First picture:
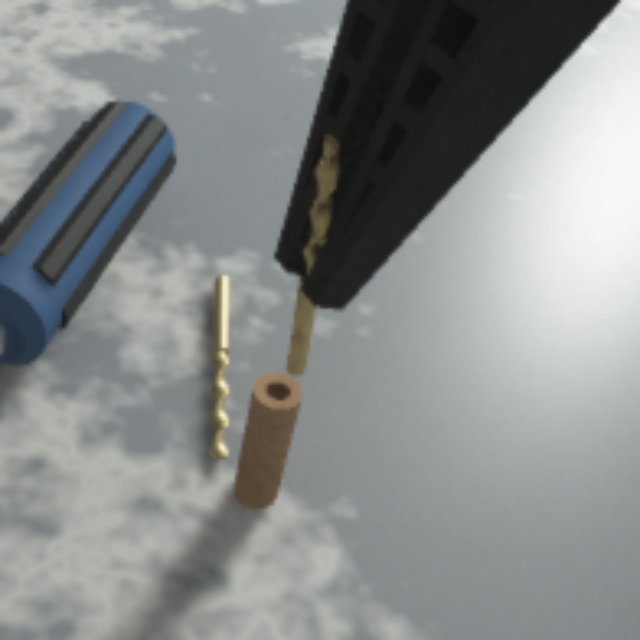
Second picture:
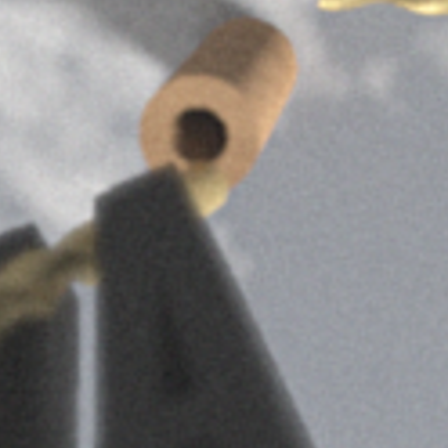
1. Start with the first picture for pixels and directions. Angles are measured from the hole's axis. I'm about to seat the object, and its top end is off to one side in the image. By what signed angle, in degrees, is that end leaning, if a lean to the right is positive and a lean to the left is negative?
-3°
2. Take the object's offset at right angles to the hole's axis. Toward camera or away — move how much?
1 mm toward the camera.
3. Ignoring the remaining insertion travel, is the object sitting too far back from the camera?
Yes.
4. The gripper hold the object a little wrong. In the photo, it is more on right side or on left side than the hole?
Right side
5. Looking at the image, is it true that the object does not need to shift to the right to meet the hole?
Yes
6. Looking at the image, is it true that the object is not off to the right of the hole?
No
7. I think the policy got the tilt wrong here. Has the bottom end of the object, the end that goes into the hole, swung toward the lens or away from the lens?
away
